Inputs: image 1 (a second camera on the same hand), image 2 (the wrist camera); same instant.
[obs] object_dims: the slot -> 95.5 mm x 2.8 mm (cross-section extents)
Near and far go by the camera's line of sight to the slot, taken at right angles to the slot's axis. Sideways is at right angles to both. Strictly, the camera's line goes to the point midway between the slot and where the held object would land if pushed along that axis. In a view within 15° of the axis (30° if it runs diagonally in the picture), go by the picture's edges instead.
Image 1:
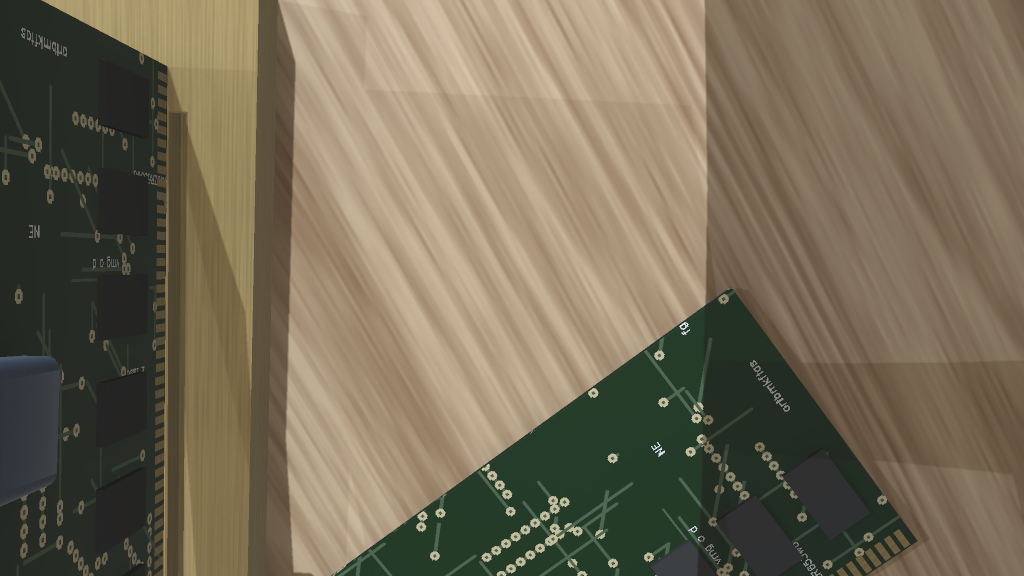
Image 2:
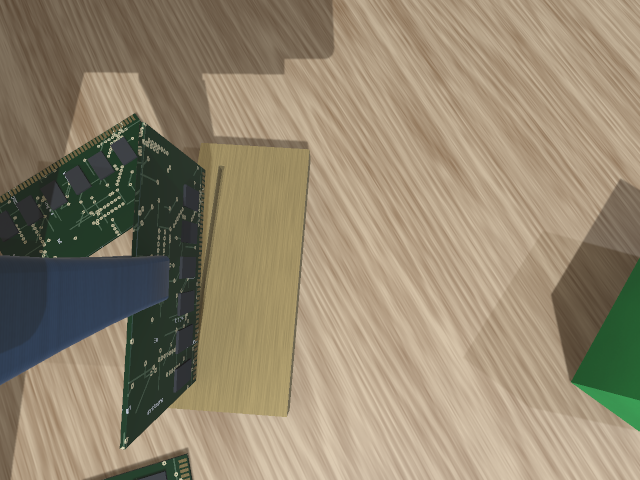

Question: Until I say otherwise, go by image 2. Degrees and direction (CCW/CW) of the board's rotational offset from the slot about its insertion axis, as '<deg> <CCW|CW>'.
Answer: 3.0 CCW

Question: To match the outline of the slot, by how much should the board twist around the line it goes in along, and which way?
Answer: Clockwise, 3.0°.

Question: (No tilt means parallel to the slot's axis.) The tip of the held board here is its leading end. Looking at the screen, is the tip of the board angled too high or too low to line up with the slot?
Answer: Too high

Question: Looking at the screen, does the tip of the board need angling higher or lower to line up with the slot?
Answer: Lower

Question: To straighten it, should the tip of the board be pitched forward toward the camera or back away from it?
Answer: The tip should be pitched forward toward the camera.

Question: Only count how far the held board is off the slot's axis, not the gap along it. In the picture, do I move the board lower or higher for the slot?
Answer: Move it higher in the picture.
